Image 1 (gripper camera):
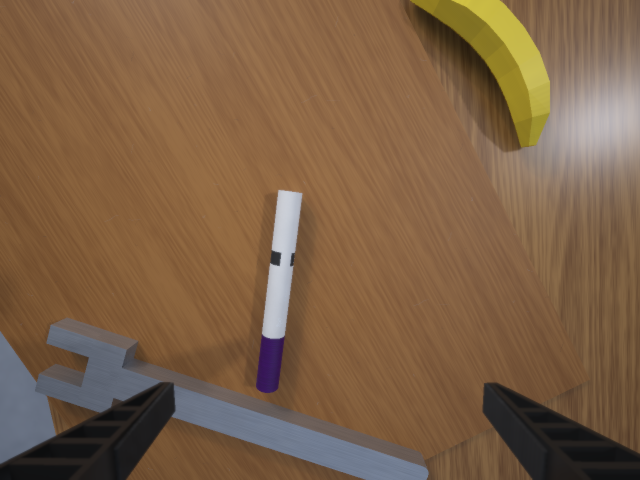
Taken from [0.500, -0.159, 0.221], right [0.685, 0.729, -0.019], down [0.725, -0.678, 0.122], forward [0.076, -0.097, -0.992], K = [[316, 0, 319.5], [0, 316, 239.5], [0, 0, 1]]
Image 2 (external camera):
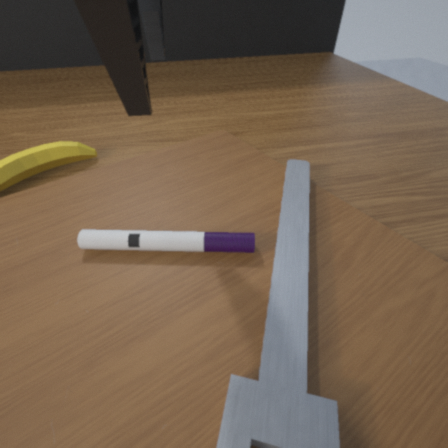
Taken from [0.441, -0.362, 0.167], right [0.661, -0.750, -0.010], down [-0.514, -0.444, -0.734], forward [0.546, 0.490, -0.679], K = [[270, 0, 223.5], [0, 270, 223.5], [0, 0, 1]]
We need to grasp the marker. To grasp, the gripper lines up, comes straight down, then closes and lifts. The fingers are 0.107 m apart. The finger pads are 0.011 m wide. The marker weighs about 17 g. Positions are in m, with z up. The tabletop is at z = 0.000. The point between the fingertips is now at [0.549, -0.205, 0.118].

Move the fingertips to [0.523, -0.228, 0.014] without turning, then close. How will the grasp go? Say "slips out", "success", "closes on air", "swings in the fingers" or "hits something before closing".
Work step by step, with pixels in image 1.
Open fingertips: [196, 296] and [354, 296]
Their height above the table: 0.014 m
Way in: clear.
The fingers overlap it by 0.002 m from their tips.
They meet a corner or a slope.
That's too steep for friction to hold.
Answer: slips out
